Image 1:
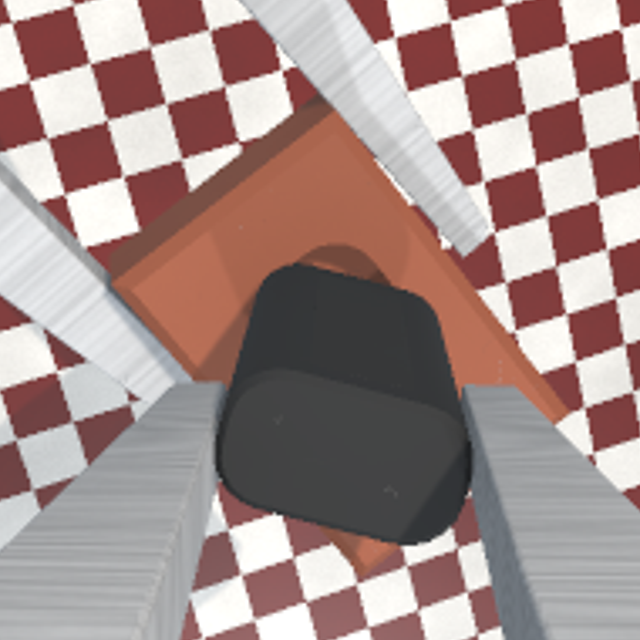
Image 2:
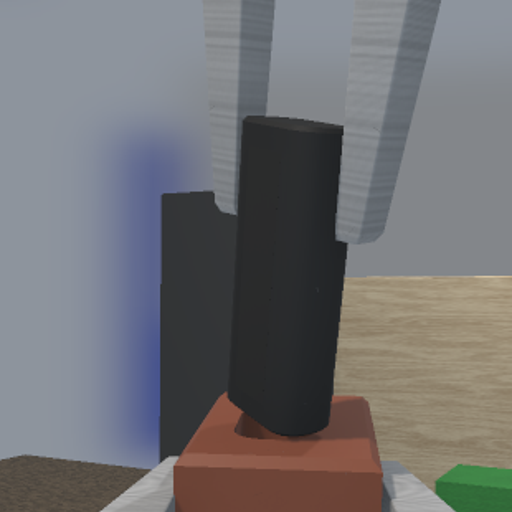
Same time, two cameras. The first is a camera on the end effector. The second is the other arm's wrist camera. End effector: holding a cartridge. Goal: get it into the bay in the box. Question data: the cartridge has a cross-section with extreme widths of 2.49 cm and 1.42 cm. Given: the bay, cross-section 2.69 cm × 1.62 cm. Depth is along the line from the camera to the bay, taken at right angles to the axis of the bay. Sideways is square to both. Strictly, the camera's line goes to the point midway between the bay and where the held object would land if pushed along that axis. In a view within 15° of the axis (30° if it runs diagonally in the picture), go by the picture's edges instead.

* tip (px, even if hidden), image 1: [345, 327]
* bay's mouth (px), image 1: [355, 335]
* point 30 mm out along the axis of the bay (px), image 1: [398, 418]
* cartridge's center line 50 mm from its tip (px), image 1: [344, 437]
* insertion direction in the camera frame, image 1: [-0.18, -0.20, 0.96]
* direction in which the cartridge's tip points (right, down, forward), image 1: [-0.02, -0.10, 0.99]
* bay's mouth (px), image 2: [276, 422]
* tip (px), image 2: [276, 411]
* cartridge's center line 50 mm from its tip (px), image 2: [296, 165]
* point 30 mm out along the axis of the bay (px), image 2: [278, 279]
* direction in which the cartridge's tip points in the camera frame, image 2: [-0.08, 0.94, 0.33]
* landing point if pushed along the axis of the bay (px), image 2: [276, 425]
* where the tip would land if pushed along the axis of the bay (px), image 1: [341, 320]
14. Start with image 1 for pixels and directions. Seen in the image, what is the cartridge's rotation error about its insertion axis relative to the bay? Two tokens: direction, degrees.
anticlockwise 37.6
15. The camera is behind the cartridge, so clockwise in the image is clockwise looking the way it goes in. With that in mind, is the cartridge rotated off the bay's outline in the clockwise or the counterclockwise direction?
It's rotated off in the counterclockwise direction.
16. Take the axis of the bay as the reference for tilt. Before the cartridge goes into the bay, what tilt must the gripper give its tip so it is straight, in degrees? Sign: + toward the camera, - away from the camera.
+9.3°
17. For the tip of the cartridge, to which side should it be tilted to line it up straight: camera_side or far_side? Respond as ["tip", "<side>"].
["tip", "camera_side"]
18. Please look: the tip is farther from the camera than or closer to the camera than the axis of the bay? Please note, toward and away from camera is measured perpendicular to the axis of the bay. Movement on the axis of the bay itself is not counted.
closer
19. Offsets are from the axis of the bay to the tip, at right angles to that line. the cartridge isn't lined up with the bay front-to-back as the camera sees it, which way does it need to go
back, away from the camera
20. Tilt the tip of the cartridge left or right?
Left
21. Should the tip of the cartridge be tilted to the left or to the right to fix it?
The tip should be tilted to the left.
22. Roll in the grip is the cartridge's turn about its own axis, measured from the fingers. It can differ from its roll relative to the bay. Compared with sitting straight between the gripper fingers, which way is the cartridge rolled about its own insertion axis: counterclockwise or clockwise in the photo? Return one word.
clockwise
